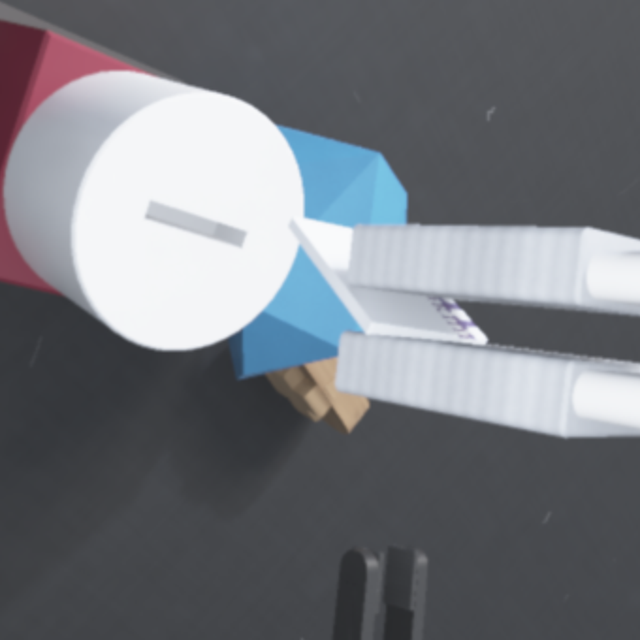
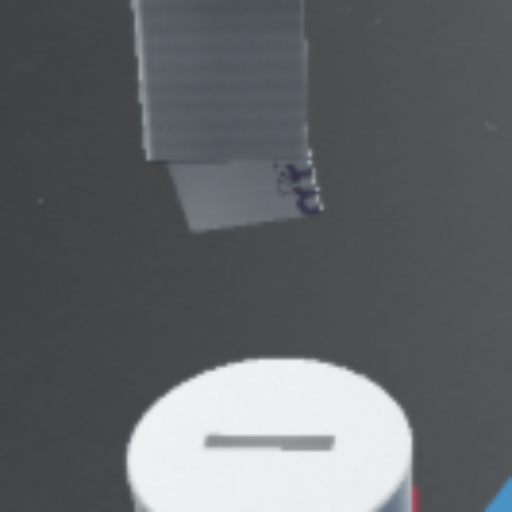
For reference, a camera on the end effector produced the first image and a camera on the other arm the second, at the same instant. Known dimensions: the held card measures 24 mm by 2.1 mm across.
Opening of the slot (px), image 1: (197, 225)
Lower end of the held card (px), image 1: (344, 232)
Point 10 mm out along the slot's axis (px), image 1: (221, 236)
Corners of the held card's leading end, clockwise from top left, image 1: (291, 215), (398, 239), (393, 248), (286, 226)
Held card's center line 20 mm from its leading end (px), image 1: (395, 294)
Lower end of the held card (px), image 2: (256, 219)
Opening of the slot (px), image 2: (268, 442)
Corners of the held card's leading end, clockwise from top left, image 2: (191, 224), (320, 205), (321, 214), (191, 232)
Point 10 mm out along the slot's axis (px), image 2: (264, 404)
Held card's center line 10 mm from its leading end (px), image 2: (246, 183)
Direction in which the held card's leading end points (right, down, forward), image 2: [0.11, 0.51, 0.85]
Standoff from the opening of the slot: 0.0462 m
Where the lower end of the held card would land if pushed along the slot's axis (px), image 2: (275, 410)
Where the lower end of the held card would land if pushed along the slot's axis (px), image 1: (213, 181)

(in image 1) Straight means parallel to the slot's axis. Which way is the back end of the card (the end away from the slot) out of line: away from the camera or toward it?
Toward it

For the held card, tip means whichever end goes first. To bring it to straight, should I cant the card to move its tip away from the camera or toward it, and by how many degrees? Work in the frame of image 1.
Tip toward the camera, 2.4°

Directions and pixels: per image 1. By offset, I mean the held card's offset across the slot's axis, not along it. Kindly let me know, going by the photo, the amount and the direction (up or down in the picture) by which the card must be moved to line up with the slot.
Down, 10.1 mm

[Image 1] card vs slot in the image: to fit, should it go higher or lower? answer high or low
low

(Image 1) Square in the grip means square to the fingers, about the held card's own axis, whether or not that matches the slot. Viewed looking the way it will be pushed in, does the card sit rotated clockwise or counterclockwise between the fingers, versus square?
clockwise

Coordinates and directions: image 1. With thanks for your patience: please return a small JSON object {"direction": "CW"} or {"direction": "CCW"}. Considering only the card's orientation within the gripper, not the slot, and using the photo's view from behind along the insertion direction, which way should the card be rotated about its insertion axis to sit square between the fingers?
{"direction": "CCW"}

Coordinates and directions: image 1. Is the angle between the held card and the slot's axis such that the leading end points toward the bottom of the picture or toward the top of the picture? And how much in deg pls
19.2° up

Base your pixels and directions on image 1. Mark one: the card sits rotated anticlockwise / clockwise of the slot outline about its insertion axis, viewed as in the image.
anticlockwise

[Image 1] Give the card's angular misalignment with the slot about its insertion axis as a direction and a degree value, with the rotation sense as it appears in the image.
anticlockwise 7.3 deg

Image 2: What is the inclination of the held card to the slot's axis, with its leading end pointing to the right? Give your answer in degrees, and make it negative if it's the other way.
6.8

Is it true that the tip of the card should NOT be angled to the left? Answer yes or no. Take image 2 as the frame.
no
